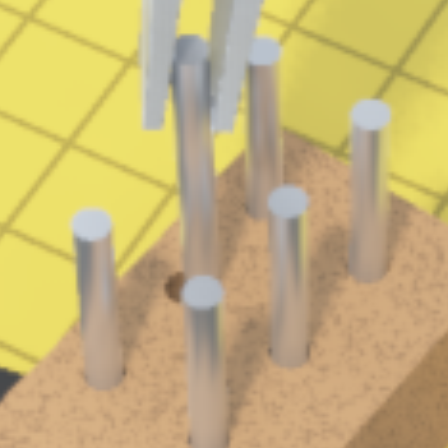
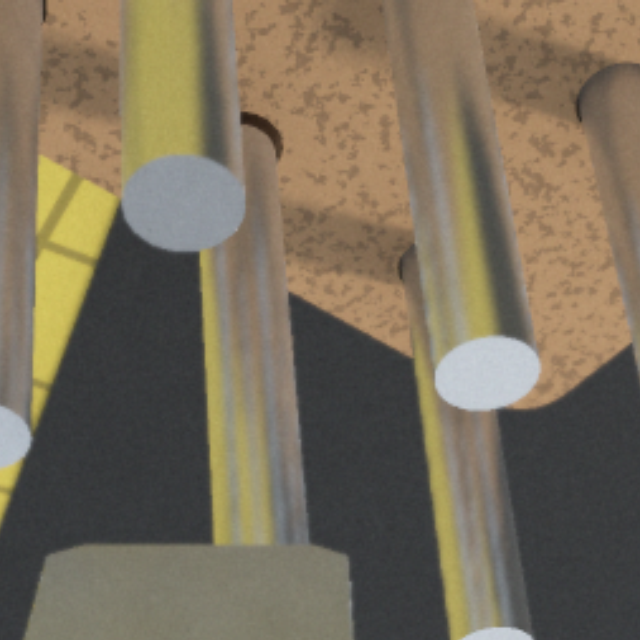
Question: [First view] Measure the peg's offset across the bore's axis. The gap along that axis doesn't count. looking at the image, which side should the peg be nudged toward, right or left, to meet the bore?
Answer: left

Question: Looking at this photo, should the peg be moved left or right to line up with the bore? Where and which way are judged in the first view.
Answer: It should be moved left.
